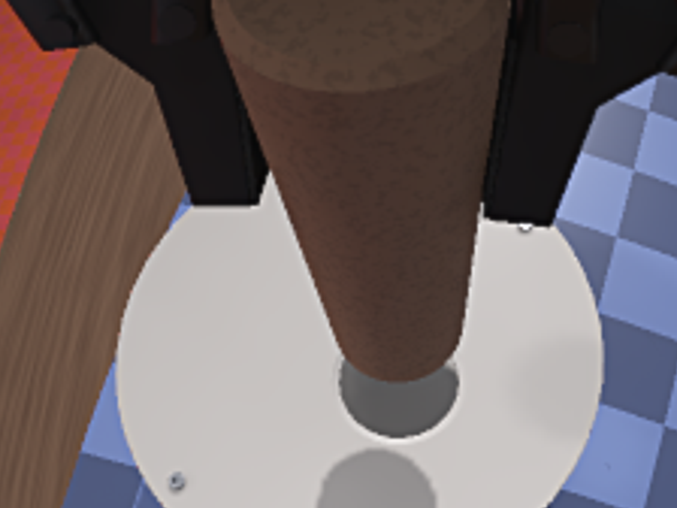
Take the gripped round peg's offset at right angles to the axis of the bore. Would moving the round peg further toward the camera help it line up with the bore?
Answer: Yes
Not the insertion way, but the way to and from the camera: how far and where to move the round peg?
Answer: 3.4 mm closer to the camera
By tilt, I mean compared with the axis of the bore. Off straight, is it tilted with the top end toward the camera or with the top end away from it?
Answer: Top toward
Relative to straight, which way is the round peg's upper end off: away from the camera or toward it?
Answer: Its upper end is off toward the camera.
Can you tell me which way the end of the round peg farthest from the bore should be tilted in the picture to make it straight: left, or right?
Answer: Right
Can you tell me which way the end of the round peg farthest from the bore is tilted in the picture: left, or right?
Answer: Left
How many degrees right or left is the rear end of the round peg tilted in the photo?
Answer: 2.0° left.
